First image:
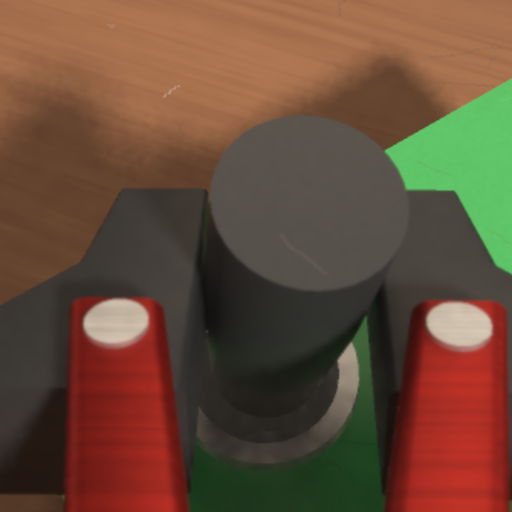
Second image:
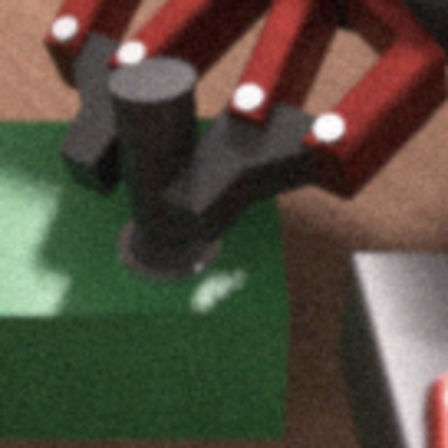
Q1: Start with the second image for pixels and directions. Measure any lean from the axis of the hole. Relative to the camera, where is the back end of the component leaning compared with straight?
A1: Away from the camera

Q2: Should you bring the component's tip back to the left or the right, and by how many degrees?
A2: The left, 2.9°

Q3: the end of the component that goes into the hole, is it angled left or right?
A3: right

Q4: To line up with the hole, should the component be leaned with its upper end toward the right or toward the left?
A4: Its upper end should be leaned toward the right.
